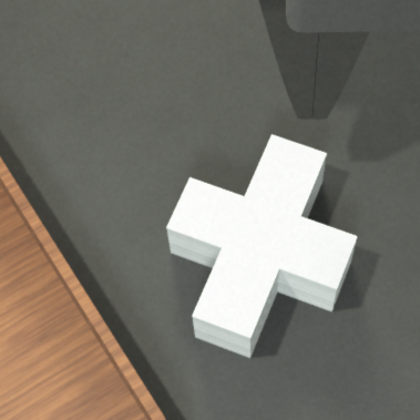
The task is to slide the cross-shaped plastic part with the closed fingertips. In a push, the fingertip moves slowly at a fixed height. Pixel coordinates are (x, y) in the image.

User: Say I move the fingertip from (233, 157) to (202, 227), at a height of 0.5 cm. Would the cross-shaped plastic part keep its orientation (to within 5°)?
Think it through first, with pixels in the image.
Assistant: In the image, it goes mostly down.
The center of mass is at (261, 244). Projected to the push's height, it's at (260, 252).
The push's line passes left of the center of mass.
Pushing down, left of the center of mass, turns it counterclockwise.
Answer: No
